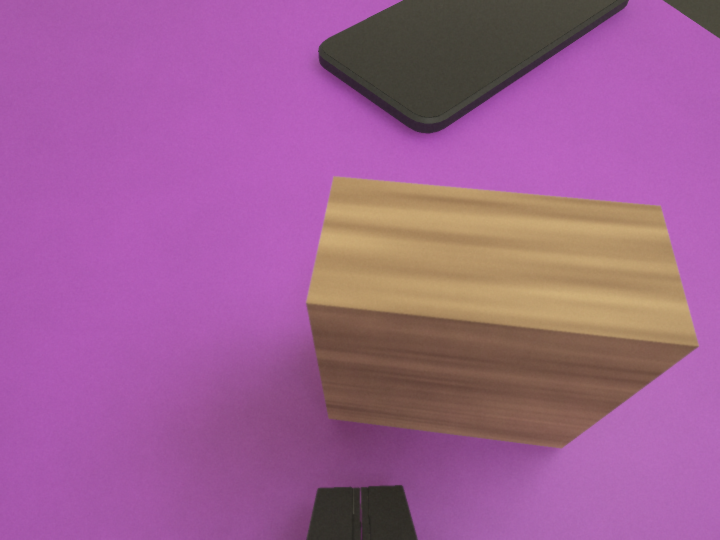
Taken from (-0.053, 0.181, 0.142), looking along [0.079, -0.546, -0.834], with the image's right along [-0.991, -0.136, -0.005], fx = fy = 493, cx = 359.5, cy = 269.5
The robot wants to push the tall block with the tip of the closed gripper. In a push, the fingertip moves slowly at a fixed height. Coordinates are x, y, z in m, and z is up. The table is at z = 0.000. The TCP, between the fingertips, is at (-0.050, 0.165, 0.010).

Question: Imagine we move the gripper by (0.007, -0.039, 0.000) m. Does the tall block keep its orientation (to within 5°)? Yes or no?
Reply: No
